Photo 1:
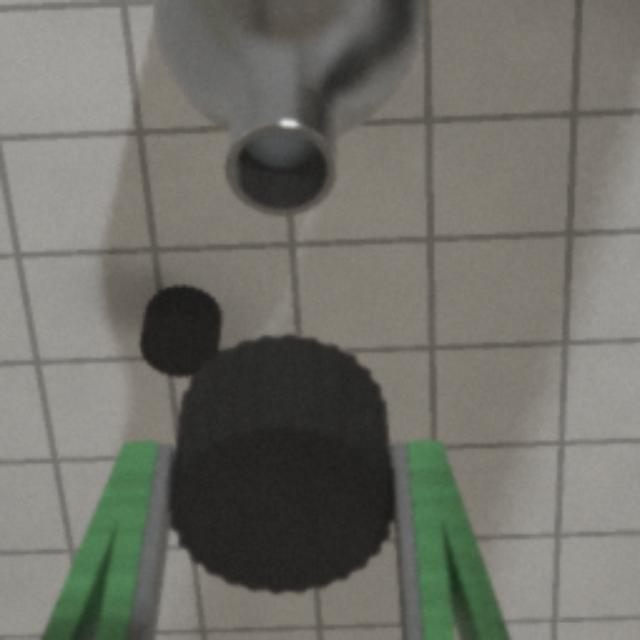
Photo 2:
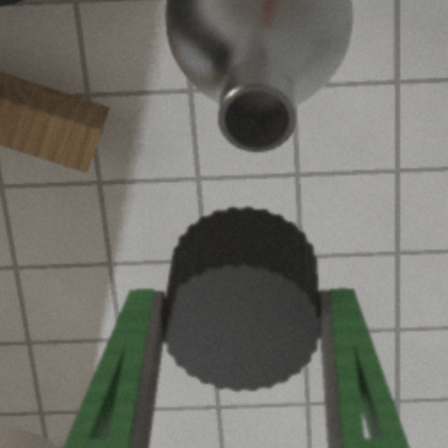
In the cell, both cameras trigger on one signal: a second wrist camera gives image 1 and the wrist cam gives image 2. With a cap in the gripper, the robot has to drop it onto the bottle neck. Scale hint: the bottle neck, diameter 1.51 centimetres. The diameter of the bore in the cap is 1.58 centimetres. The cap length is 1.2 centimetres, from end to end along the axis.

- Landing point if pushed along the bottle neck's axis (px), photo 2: (249, 115)
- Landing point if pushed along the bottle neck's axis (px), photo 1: (291, 176)
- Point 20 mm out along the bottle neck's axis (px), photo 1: (276, 265)
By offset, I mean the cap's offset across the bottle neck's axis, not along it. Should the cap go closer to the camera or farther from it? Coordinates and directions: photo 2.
Farther
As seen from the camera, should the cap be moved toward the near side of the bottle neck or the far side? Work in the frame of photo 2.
far
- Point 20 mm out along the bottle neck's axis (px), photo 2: (255, 179)
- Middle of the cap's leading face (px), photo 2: (244, 267)
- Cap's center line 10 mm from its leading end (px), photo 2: (241, 317)
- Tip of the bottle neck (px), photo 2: (256, 119)
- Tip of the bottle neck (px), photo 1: (281, 170)
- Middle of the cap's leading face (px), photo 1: (283, 416)
